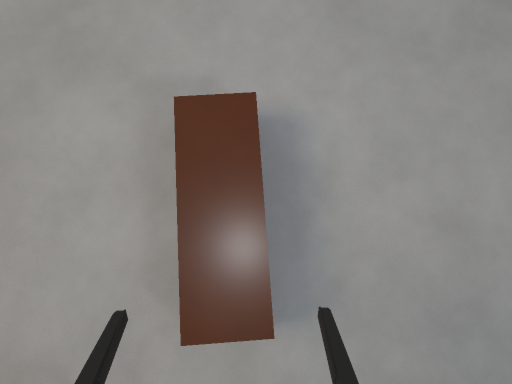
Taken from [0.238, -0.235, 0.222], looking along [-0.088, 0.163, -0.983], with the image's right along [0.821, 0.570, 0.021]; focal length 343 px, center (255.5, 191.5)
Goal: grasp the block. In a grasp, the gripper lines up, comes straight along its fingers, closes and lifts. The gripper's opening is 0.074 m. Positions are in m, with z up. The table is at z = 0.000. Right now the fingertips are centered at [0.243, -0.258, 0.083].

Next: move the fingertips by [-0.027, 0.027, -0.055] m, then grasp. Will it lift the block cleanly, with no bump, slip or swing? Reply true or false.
true

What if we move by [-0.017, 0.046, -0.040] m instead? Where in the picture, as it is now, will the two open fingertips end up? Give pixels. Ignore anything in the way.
[182, 206] and [322, 205]

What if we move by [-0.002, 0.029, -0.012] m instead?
[176, 248] and [345, 246]

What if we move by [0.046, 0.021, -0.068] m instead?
[252, 310] and [379, 308]

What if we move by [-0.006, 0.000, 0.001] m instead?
[112, 305] and [305, 302]

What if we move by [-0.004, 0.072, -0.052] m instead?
[232, 185] and [361, 184]

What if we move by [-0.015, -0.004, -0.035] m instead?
[123, 291] and [274, 289]

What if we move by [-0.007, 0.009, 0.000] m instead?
[127, 285] and [316, 282]
